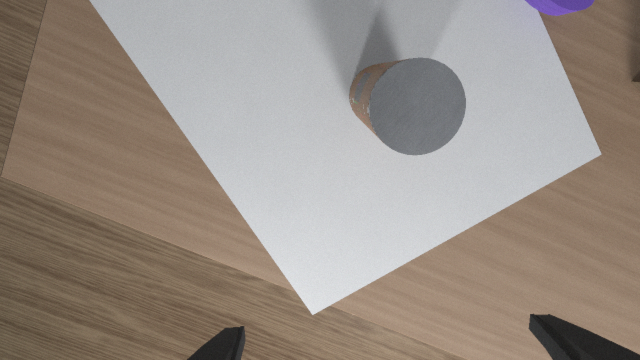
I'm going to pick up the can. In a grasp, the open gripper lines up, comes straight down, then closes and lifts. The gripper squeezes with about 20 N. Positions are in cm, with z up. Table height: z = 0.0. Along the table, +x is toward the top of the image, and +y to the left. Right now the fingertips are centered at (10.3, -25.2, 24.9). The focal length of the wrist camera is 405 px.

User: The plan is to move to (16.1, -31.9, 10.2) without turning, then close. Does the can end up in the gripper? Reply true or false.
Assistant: false
